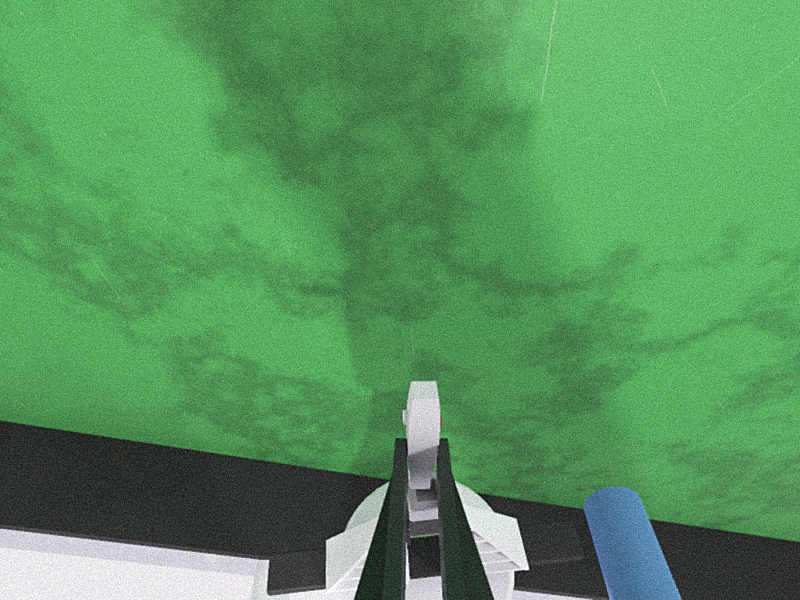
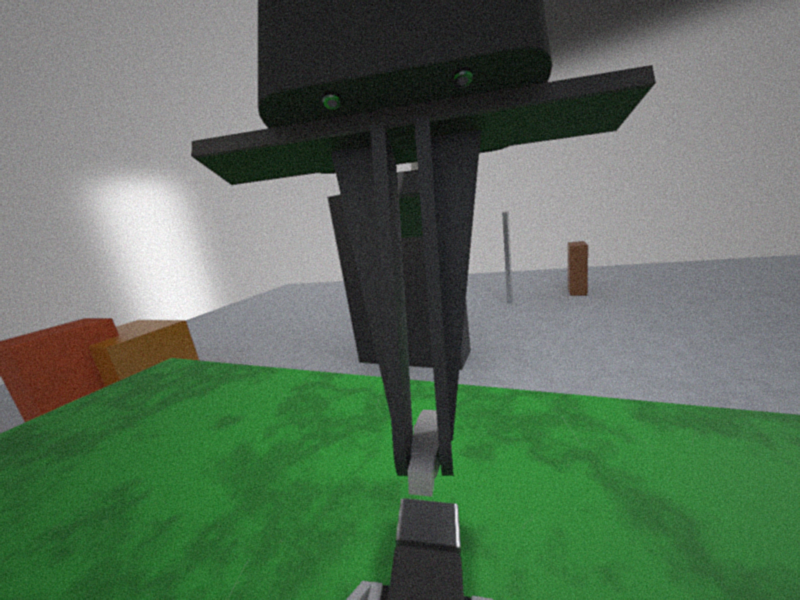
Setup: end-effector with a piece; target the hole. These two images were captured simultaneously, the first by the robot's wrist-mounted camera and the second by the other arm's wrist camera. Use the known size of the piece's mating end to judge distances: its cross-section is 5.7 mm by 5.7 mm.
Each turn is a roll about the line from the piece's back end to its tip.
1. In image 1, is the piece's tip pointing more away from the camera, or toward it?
away
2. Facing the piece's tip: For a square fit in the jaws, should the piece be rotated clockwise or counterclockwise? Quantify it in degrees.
counterclockwise, 4°
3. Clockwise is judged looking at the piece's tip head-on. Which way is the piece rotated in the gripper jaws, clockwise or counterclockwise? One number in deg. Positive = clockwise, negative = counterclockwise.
4
